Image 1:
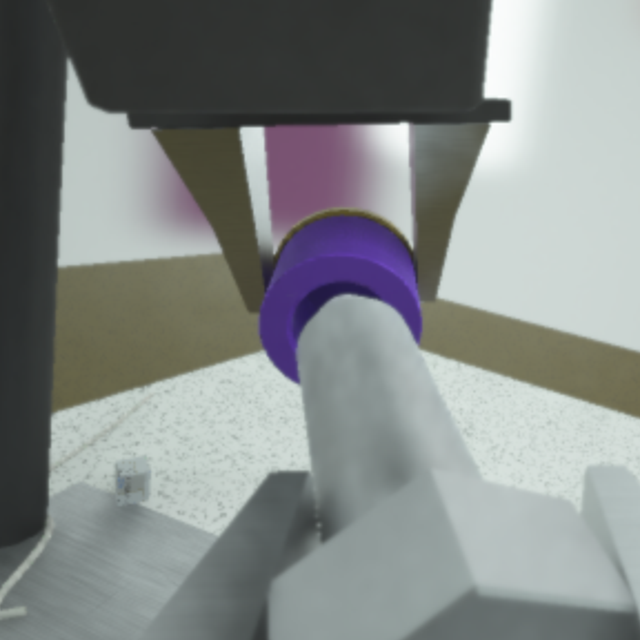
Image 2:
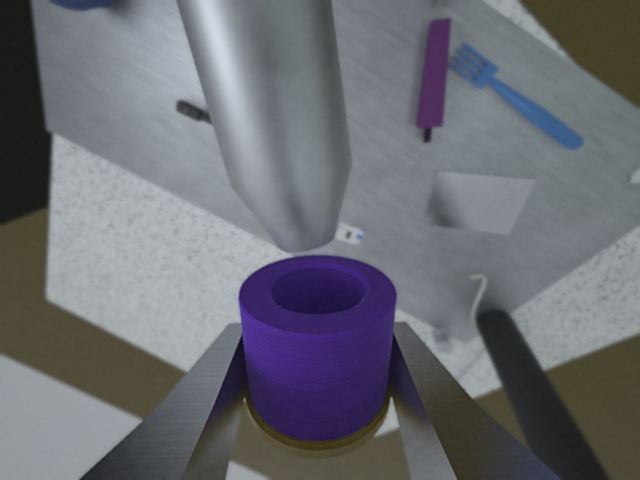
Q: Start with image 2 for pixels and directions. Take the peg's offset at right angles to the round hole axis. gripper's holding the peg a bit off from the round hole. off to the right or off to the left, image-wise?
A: to the left
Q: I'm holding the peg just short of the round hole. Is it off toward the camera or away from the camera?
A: It's off toward the camera.
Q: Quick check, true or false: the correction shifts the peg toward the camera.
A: False
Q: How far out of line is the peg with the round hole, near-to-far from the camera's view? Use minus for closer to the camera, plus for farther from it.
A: -12.0 mm
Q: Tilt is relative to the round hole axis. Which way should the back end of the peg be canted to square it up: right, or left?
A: It should be canted right.
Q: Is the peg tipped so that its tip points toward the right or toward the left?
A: Its tip points toward the right.
